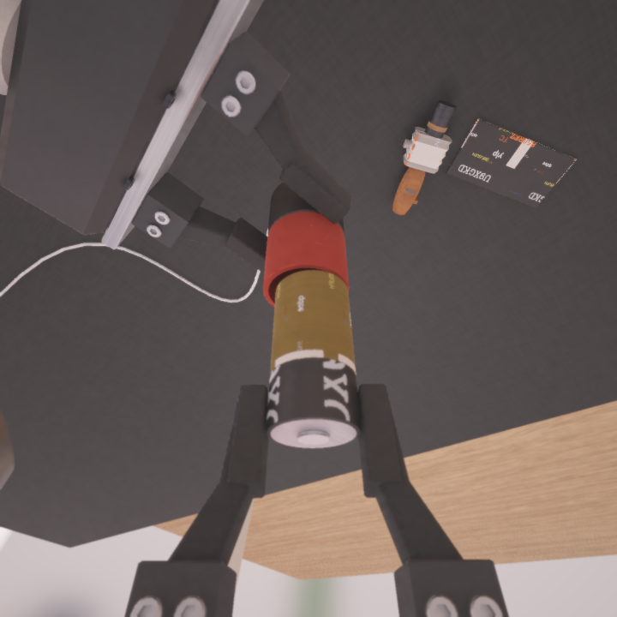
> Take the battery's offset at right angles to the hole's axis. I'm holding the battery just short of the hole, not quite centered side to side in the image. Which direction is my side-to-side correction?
Leftward.

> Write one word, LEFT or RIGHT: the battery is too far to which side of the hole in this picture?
RIGHT

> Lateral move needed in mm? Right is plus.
-2.1 mm

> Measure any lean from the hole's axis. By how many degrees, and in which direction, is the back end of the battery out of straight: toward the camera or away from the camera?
2.8°, toward the camera
